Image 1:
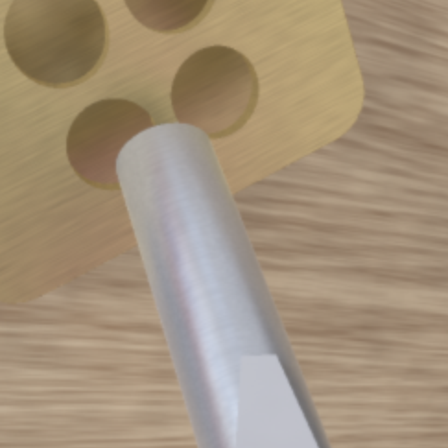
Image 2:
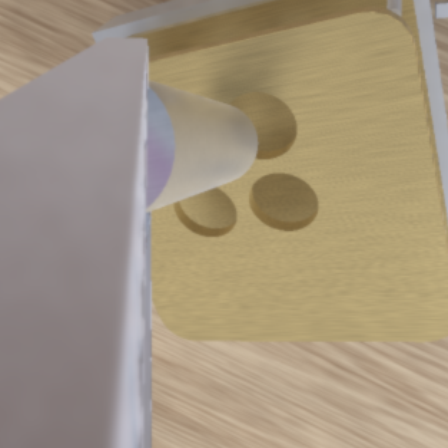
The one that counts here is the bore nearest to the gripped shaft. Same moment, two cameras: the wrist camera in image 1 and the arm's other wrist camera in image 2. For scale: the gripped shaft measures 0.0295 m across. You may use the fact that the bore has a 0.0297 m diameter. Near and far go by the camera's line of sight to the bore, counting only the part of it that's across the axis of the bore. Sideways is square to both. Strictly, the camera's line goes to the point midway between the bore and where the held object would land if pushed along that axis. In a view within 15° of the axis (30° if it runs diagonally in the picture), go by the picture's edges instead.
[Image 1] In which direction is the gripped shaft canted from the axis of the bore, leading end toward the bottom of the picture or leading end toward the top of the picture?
Up

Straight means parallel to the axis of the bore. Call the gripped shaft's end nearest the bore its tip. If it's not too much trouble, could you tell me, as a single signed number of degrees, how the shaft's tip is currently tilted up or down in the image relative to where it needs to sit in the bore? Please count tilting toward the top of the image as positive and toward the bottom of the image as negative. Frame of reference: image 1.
+29.3°
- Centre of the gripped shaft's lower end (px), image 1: (164, 159)
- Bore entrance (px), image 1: (114, 145)
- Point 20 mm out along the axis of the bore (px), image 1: (127, 165)
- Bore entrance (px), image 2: (259, 126)
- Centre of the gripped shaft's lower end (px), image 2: (218, 143)
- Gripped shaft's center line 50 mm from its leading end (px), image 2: (179, 144)
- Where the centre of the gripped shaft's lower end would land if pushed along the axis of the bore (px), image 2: (231, 121)
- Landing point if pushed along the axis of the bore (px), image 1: (150, 141)
